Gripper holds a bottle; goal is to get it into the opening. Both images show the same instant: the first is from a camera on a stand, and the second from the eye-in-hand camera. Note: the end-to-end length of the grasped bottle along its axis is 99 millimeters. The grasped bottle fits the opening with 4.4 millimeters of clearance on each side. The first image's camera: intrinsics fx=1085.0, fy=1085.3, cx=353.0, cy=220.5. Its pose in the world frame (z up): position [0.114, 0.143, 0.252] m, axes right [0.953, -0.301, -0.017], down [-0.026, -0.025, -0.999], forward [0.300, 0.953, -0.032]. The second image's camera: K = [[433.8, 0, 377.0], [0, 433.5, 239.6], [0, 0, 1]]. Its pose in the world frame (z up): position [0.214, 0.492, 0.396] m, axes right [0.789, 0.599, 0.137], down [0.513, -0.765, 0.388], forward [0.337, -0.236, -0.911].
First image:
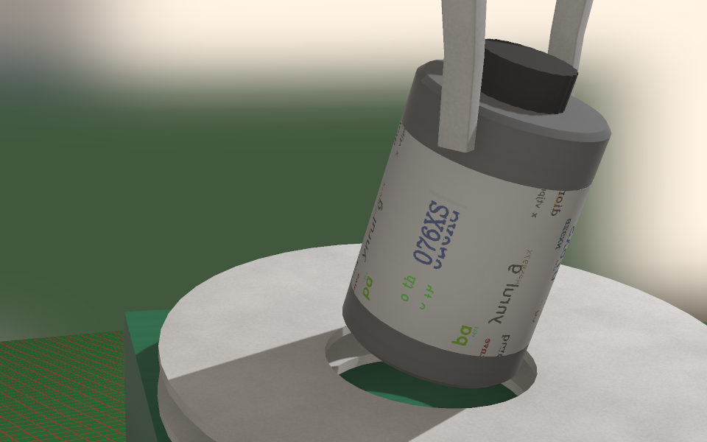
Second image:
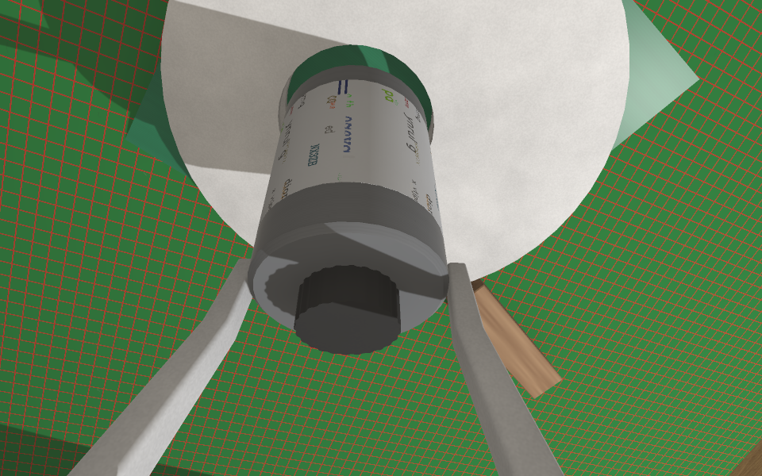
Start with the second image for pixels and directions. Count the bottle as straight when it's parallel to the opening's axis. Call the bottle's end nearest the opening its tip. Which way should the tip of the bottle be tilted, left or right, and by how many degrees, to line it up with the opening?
Right, 6 degrees
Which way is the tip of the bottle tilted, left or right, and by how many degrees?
Left, 6 degrees
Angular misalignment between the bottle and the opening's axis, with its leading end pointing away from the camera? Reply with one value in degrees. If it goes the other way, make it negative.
-11
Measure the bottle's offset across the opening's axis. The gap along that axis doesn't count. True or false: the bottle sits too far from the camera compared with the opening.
False
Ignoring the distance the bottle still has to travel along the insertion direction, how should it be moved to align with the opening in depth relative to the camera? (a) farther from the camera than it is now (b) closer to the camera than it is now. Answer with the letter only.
a
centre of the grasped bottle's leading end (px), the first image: (430, 338)
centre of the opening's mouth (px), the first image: (430, 356)
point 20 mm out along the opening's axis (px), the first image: (436, 301)
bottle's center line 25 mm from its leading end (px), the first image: (452, 272)
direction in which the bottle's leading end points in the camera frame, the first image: [-0.27, 0.89, 0.37]
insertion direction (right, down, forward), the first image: [-0.07, 0.95, 0.32]
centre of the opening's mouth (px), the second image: (355, 127)
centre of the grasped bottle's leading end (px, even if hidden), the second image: (355, 130)
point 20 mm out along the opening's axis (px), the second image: (351, 146)
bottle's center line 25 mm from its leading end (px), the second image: (354, 166)
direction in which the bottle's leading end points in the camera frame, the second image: [-0.01, -0.75, 0.66]
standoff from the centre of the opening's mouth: 6.3 mm
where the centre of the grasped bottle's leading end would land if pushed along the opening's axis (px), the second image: (357, 124)
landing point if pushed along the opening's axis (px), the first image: (428, 355)
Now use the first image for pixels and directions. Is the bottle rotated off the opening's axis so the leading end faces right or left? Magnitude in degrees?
12° left
